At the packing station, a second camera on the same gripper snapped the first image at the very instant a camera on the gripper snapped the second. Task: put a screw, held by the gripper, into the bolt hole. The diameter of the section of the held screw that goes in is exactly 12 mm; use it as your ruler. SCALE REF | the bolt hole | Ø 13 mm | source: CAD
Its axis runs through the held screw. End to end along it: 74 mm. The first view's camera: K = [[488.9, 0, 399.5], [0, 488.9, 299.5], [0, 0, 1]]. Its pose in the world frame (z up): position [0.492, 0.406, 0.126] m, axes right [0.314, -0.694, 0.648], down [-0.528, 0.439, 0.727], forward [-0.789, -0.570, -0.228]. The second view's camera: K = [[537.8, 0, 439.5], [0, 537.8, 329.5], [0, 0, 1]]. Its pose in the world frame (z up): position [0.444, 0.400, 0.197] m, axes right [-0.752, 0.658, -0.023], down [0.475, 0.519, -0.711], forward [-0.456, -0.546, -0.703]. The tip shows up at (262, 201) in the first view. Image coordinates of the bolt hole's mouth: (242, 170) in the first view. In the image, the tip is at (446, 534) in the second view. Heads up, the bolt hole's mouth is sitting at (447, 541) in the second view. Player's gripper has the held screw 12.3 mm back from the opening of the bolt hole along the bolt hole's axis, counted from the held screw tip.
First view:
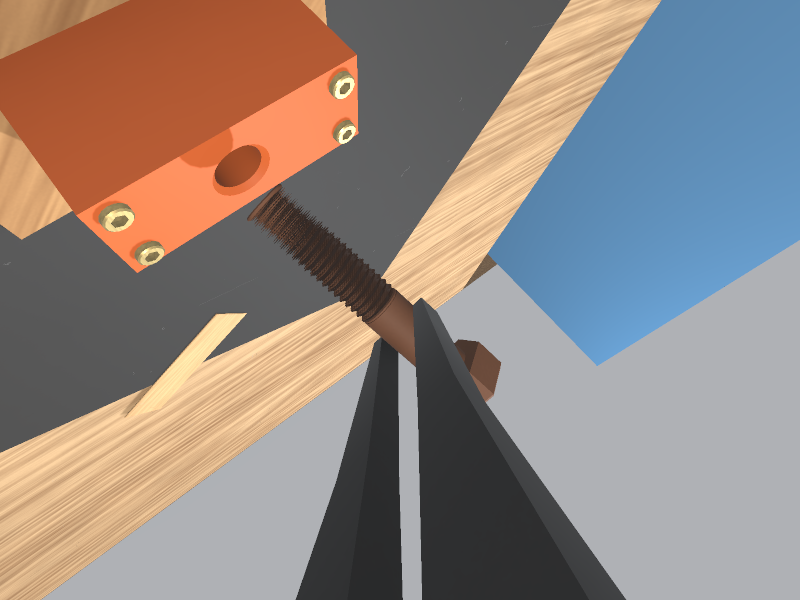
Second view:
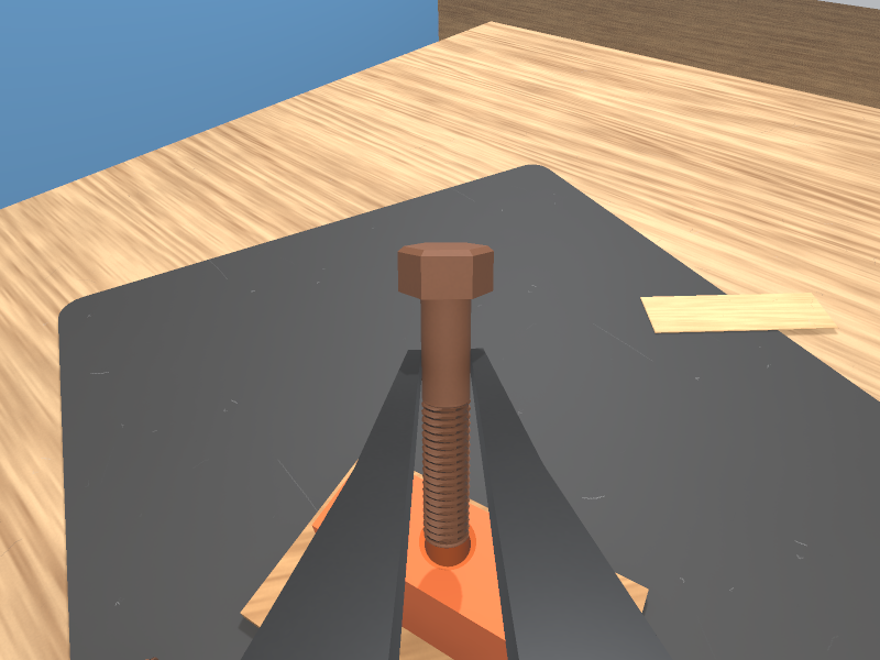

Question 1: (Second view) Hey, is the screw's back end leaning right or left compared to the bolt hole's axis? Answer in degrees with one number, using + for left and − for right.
-1
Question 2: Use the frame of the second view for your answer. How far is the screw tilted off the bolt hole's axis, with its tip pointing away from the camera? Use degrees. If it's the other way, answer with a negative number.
-30
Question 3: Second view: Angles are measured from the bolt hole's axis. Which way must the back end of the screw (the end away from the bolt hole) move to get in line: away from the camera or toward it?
Toward it
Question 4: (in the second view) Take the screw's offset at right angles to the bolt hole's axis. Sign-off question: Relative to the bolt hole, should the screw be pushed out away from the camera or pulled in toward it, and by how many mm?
Out away from the camera, 3.8 mm
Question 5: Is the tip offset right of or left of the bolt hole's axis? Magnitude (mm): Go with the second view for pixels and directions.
0.3 mm left
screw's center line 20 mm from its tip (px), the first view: (327, 258)
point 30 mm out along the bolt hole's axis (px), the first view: (316, 257)
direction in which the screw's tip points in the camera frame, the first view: [-0.71, -0.65, -0.28]
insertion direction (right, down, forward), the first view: [-0.65, -0.73, 0.23]
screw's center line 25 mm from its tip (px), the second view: (446, 446)
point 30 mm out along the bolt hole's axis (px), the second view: (446, 486)
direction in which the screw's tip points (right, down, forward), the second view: [0.00, 0.97, 0.25]
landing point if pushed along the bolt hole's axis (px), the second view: (446, 554)
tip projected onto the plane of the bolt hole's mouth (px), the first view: (232, 165)
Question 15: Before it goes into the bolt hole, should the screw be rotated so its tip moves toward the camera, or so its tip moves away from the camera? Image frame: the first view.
It should be rotated so its tip moves away from the camera.
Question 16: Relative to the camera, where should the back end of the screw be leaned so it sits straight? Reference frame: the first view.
Toward the camera
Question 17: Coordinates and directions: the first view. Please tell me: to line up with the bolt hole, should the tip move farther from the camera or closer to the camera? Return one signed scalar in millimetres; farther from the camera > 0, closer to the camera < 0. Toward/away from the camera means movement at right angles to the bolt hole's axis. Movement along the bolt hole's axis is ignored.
+3.6
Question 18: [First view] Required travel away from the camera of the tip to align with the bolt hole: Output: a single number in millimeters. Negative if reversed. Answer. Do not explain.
+3.6
